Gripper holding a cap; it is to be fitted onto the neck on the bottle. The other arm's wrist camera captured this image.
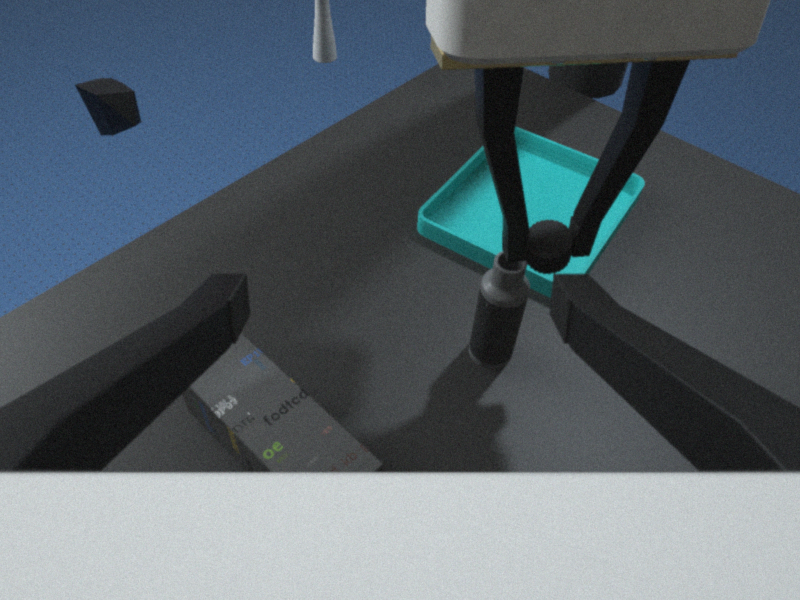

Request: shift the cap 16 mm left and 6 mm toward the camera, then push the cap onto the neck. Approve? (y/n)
No. Swing the cap's back end 7.6° right and 14.8° away from the camera, pivoting on its leading end. Then make that move, and push it straight on.
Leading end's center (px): (547, 255)
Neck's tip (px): (511, 261)
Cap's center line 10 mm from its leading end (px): (548, 243)
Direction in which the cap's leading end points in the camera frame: [0.17, 0.48, 0.86]
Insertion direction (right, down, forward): [-0.03, 0.65, 0.76]
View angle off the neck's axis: 45.4°
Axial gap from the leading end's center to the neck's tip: 4 mm
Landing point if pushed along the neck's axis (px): (545, 261)
